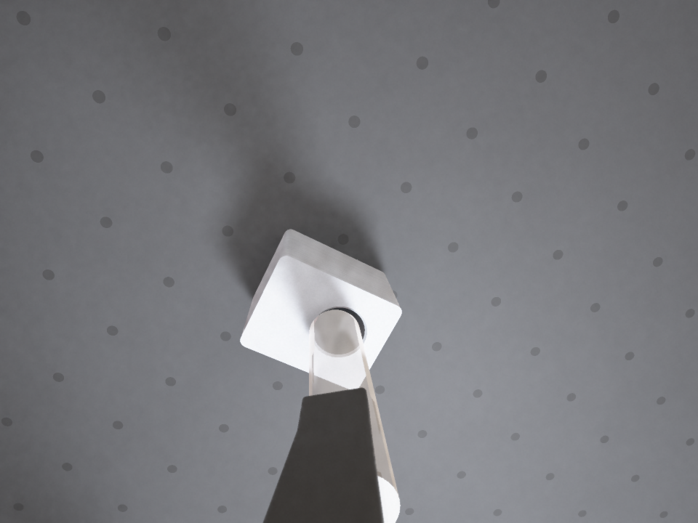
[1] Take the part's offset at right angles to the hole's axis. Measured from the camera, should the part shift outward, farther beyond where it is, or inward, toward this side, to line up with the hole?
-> Outward
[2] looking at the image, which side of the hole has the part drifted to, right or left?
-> left
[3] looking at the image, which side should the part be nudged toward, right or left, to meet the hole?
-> right
